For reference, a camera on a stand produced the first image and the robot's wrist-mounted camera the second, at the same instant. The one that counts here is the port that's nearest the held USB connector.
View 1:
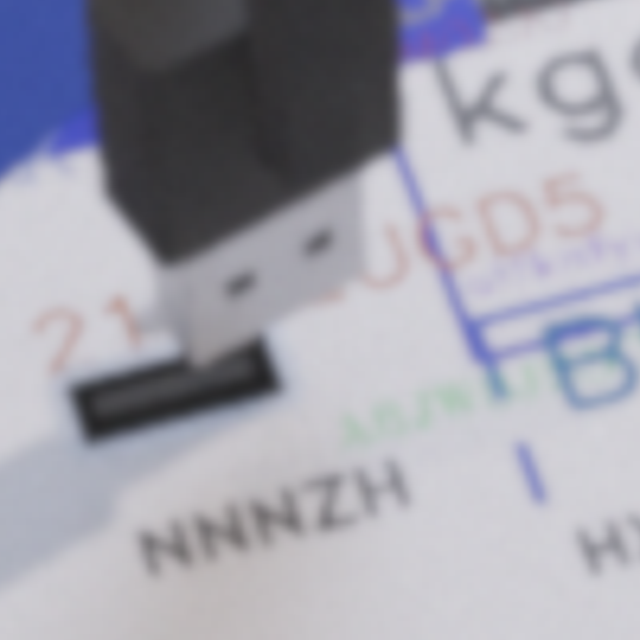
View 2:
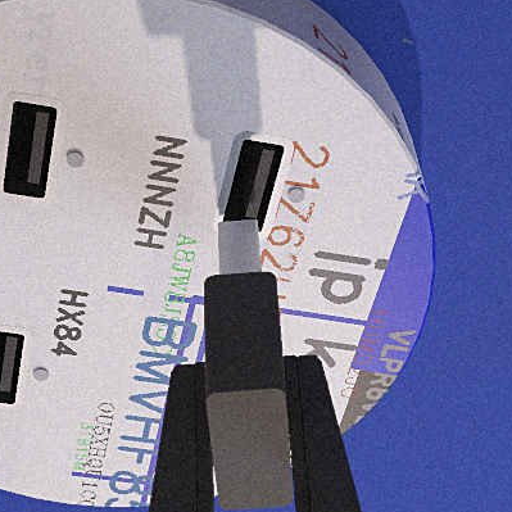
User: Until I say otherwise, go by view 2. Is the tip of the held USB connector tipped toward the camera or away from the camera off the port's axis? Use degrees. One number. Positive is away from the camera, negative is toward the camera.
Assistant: -1
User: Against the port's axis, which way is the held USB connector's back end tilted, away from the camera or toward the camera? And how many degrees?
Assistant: 1 degree away
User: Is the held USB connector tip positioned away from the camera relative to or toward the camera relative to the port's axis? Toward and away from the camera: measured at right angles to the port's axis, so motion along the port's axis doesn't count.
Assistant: Away
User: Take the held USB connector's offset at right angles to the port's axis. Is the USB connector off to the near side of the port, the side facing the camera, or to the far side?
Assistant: far
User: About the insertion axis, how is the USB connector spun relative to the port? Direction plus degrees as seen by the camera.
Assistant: CCW 17°
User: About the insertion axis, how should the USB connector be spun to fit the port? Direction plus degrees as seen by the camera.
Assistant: CW 17°
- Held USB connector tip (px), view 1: [262, 297]
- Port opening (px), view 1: [175, 389]
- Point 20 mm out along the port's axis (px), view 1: [150, 183]
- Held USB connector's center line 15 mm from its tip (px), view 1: [251, 137]
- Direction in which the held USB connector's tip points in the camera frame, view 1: [0.03, 0.64, 0.77]
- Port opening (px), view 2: [252, 187]
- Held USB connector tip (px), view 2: [241, 261]
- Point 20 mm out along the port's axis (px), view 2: [260, 292]
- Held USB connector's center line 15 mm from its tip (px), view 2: [245, 348]
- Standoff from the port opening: 7.3 mm
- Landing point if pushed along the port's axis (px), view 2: [239, 225]
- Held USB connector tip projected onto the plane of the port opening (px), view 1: [269, 369]
